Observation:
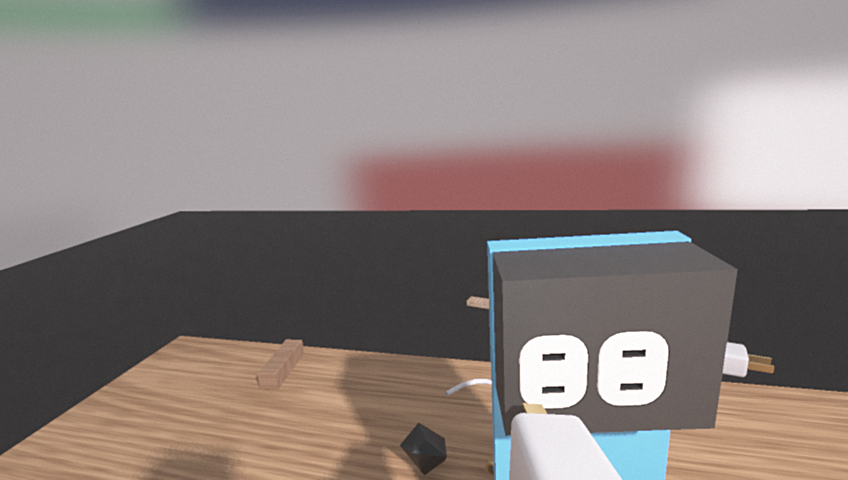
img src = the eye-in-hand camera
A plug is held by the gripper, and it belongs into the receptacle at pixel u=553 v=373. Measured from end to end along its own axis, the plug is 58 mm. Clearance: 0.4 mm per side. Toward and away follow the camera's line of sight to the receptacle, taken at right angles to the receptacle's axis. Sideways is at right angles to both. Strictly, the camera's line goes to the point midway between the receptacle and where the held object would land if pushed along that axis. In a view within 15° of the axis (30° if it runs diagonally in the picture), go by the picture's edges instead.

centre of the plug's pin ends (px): (531, 423)
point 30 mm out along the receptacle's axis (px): (579, 436)
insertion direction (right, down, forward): [0.03, -0.30, 0.95]
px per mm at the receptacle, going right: 3.0
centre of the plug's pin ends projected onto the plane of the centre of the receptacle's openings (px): (527, 411)
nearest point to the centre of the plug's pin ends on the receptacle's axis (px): (558, 385)

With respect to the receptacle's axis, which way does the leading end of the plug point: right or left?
left

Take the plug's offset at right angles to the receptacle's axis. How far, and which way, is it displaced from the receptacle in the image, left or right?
12 mm left

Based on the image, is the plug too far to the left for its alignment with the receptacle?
Yes

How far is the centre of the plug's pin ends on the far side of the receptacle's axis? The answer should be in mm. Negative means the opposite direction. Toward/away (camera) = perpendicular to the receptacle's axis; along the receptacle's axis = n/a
+12

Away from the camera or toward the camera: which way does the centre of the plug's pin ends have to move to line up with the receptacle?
toward

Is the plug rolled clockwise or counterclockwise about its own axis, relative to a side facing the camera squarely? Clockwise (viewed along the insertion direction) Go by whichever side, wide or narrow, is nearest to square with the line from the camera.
clockwise

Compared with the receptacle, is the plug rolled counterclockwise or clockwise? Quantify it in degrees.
clockwise, 6°

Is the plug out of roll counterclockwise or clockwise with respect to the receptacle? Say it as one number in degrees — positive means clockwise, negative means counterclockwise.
+6

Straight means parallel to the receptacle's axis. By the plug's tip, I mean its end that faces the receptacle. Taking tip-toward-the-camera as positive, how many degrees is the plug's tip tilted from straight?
-13 degrees

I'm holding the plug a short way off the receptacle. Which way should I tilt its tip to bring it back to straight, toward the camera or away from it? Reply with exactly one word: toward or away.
toward
